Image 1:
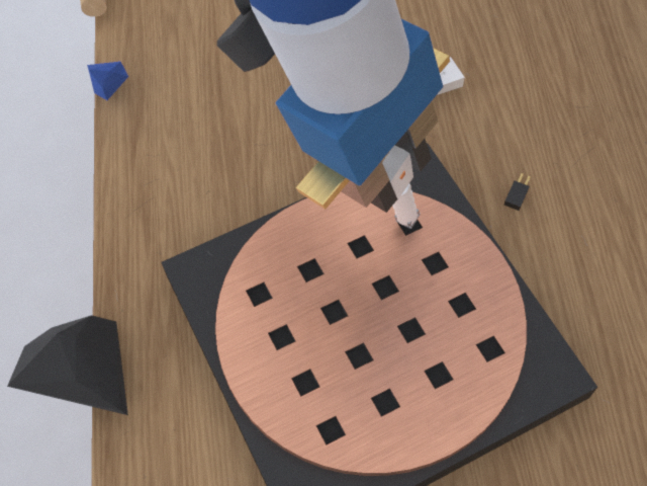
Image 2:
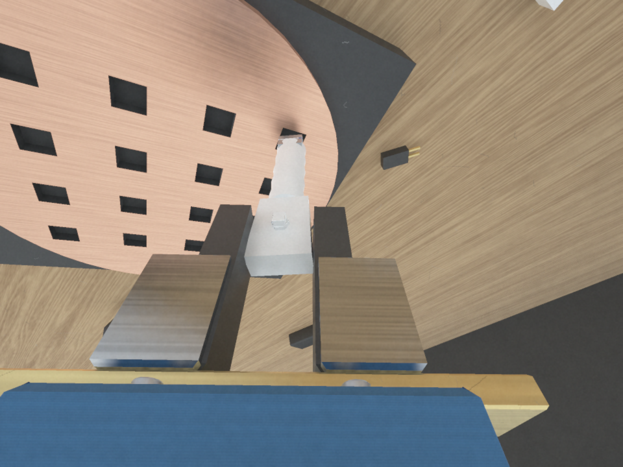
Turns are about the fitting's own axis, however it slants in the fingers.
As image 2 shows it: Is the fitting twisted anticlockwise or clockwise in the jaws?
Anticlockwise

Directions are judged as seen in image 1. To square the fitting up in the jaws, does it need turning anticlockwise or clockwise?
Clockwise
